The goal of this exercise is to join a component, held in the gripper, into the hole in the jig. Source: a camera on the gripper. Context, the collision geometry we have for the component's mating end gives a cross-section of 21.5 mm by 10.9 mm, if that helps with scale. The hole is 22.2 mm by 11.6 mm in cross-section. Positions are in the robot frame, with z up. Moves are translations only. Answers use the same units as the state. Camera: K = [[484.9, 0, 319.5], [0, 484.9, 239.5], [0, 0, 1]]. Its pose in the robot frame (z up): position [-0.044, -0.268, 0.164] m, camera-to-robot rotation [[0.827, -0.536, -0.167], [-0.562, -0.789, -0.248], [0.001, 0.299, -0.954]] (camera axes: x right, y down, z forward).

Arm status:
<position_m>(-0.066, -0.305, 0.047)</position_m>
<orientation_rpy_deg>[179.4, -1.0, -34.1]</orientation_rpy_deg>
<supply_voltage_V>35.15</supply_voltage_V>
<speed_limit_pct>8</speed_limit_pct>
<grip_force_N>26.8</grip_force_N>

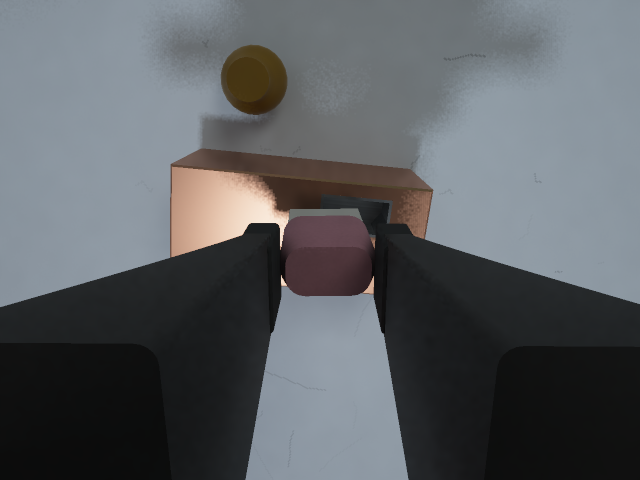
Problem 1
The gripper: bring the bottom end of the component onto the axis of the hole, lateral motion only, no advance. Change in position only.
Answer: (0.009, -0.006, 0.000)
